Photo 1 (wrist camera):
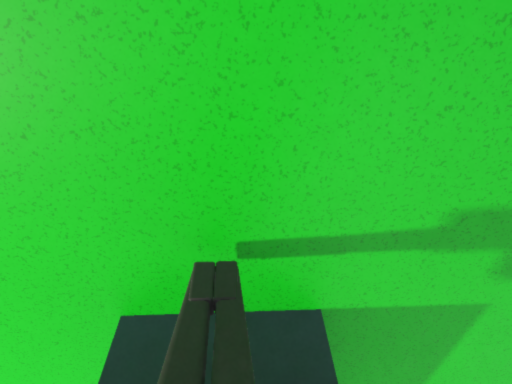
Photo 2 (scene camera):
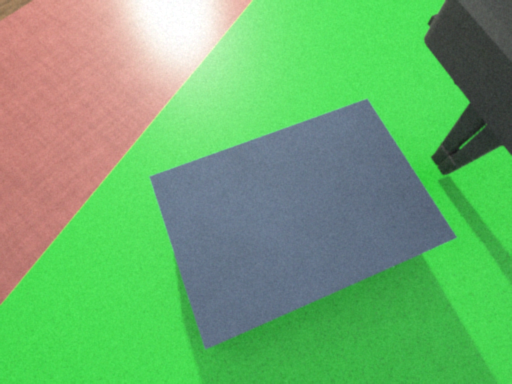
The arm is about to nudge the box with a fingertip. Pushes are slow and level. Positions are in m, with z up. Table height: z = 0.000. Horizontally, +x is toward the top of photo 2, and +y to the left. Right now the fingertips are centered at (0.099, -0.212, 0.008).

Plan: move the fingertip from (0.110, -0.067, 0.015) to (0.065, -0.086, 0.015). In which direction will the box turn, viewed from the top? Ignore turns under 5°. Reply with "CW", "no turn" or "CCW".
CCW
